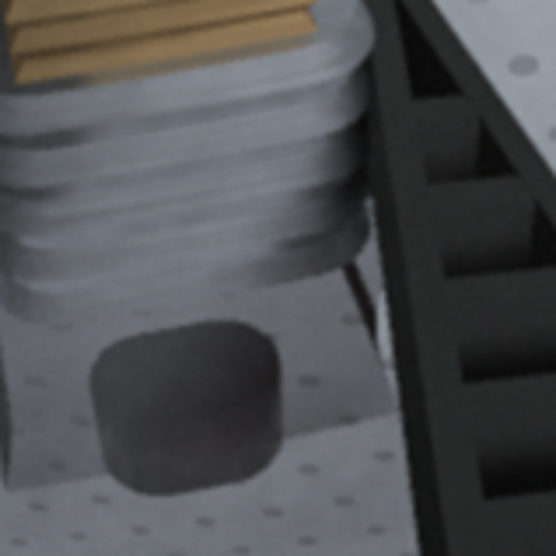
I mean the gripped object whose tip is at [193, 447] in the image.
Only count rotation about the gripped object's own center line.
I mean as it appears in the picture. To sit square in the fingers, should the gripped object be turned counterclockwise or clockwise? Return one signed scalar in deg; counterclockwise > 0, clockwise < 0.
-12
